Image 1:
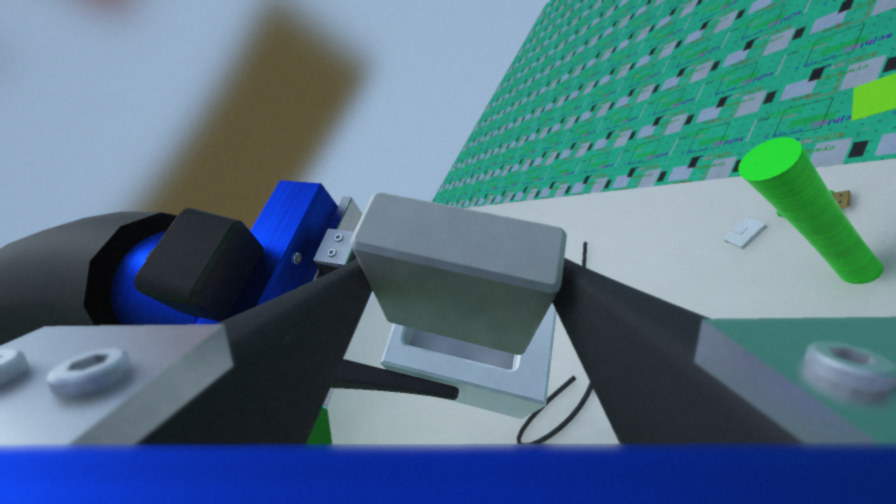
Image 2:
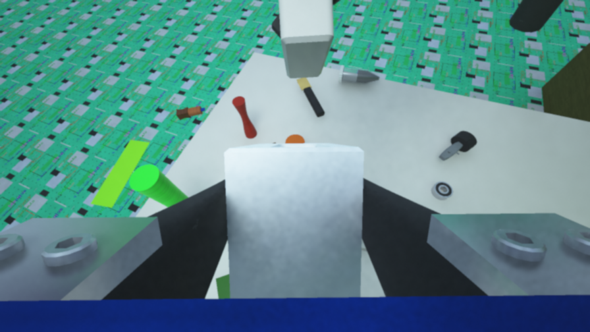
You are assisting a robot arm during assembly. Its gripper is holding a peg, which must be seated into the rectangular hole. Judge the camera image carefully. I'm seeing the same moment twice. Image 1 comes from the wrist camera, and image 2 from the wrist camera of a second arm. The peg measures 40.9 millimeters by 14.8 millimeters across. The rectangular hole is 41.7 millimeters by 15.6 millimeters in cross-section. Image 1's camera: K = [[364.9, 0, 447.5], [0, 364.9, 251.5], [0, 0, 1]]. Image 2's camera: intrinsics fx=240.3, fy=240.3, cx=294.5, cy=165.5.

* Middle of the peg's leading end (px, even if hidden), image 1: (458, 315)
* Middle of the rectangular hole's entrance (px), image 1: (461, 335)
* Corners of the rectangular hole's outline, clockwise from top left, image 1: (413, 303), (522, 327), (515, 370), (401, 342)
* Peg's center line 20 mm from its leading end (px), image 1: (458, 286)
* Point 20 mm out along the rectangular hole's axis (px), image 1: (461, 317)
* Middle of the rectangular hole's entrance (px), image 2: (299, 145)
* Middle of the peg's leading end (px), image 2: (305, 63)
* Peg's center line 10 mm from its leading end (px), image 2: (304, 34)
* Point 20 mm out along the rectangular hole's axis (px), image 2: (298, 89)
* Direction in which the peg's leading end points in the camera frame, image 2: [0.05, 0.99, 0.11]
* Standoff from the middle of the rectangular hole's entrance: 28.7 mm
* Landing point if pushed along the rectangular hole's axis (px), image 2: (305, 145)
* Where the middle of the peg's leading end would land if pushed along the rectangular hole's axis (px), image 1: (459, 341)
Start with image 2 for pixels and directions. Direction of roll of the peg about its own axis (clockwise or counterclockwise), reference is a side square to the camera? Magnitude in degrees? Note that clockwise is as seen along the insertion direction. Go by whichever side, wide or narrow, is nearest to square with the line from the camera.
Counterclockwise, 3°
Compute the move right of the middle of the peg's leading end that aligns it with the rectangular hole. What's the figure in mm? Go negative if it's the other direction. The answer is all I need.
-2.4
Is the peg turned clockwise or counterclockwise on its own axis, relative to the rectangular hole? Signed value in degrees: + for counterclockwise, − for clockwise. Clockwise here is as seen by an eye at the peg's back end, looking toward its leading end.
-1
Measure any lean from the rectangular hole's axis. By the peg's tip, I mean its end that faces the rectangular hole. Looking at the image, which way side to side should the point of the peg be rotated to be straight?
Left
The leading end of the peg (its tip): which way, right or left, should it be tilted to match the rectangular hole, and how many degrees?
Left, 3°
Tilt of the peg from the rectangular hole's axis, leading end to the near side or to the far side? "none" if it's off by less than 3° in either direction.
none
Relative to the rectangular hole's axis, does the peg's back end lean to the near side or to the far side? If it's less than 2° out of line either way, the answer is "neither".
neither
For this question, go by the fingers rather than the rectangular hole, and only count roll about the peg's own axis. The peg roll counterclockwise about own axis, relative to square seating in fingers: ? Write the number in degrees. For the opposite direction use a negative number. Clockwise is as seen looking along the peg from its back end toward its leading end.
-15
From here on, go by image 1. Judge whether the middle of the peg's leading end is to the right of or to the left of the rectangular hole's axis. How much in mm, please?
Left, 0.8 mm
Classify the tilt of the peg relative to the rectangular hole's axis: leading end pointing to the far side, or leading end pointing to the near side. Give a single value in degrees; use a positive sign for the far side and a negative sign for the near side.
-2
